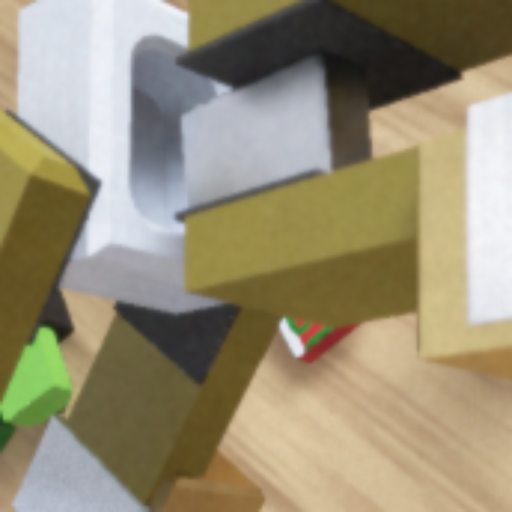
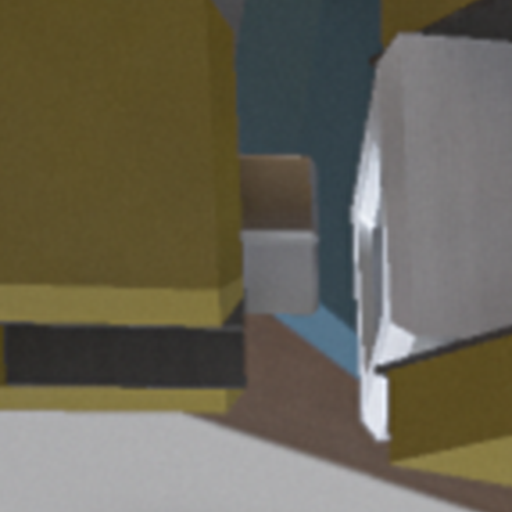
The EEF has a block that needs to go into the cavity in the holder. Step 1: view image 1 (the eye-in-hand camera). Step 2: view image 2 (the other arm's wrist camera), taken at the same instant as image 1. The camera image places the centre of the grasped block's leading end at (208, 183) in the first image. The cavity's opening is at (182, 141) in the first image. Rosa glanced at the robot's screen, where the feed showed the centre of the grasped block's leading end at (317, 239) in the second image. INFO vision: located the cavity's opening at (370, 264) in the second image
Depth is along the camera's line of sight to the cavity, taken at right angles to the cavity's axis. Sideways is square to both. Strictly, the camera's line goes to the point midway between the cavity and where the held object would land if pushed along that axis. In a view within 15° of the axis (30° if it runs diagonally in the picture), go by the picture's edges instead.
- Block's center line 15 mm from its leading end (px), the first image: (304, 145)
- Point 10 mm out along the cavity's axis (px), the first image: (241, 119)
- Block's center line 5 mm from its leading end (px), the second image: (257, 238)
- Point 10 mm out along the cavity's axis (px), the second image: (256, 260)
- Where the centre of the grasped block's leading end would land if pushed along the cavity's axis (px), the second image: (376, 241)
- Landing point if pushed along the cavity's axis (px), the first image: (179, 193)
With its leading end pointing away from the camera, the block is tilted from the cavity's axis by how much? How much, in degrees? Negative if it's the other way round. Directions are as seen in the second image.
-2
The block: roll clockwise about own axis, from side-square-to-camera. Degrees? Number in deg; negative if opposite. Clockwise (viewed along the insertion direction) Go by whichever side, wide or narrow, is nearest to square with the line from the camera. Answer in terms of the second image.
-26
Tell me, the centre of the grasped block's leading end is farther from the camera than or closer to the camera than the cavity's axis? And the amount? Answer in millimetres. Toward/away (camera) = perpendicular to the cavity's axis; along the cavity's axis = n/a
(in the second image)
5.8 mm closer
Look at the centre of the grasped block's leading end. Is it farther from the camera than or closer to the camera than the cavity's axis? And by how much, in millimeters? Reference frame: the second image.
5.8 mm closer
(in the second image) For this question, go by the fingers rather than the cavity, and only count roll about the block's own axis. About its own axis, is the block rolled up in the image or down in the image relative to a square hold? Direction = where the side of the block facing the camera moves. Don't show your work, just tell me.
Up
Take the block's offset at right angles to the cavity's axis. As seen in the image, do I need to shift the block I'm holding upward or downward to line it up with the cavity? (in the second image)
downward
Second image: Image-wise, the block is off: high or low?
High
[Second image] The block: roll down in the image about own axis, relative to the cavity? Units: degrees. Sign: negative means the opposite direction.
-4
